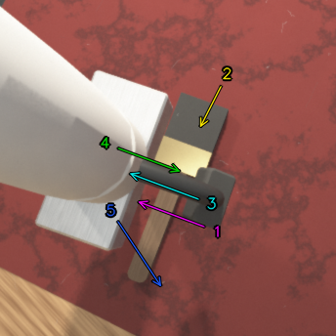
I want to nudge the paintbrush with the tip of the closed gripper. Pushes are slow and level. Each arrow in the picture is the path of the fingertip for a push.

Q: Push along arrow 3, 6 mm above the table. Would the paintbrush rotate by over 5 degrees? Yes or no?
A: Yes
